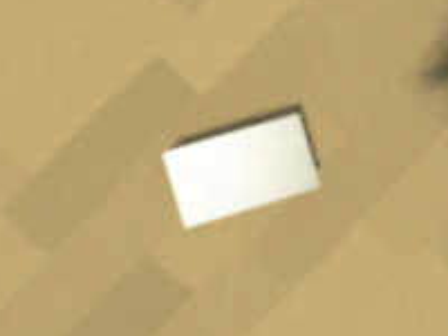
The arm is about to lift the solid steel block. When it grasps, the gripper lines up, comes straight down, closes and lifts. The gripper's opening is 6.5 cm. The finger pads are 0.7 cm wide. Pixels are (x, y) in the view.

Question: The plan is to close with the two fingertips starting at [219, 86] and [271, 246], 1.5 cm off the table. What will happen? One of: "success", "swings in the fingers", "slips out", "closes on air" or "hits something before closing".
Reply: success
